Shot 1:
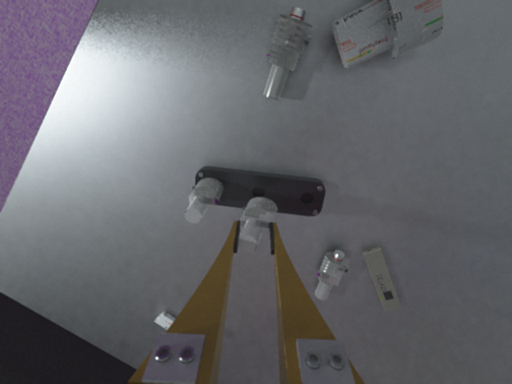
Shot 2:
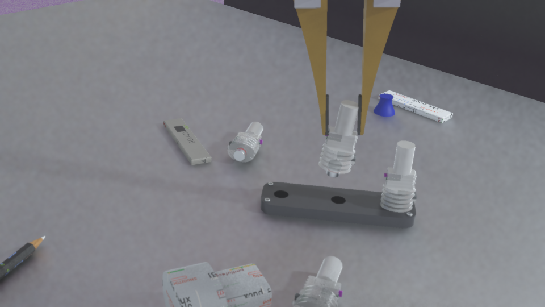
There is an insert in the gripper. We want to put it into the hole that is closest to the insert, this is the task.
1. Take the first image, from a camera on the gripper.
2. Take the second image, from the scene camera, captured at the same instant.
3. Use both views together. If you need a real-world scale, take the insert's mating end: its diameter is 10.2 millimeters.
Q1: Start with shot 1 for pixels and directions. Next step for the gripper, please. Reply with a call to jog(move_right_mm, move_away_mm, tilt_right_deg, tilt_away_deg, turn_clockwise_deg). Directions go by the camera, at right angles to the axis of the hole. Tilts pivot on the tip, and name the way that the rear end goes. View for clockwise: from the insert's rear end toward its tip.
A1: jog(-6.5, 1.6, 7, 1, 0)
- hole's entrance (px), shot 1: (258,192)
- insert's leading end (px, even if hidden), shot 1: (263,204)
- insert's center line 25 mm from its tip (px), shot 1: (257,218)
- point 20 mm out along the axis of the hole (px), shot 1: (256,202)
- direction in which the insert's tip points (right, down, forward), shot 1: [0.21, -0.38, 0.90]
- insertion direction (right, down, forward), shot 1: [0.10, -0.43, 0.90]
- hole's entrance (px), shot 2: (338,199)
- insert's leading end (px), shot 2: (332,174)
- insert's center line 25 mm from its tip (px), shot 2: (339,145)
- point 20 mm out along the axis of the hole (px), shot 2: (340,177)
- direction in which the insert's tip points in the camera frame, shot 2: [-0.16, 0.85, 0.49]
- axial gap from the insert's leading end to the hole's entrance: 22.9 mm
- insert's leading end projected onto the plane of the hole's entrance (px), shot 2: (329,199)
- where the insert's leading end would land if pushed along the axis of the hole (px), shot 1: (265,192)
